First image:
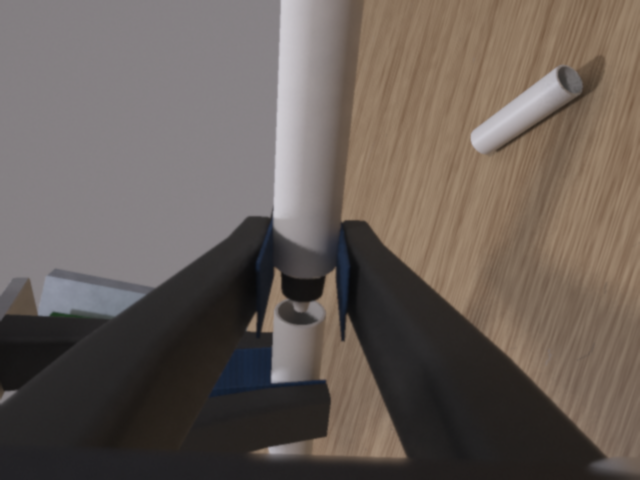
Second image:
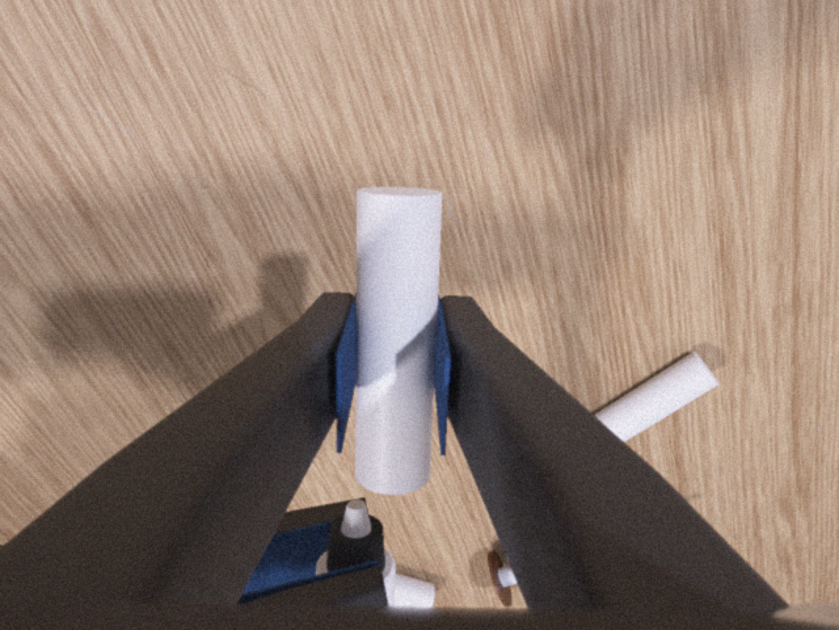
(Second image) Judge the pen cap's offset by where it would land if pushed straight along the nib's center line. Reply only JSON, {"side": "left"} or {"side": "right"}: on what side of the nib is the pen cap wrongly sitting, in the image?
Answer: {"side": "right"}
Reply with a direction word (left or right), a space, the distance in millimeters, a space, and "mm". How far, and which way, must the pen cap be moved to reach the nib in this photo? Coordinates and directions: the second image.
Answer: left 7 mm
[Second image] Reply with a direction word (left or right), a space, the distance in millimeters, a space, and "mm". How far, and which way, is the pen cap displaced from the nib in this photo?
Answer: right 7 mm
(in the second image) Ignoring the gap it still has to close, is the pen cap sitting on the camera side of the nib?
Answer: No
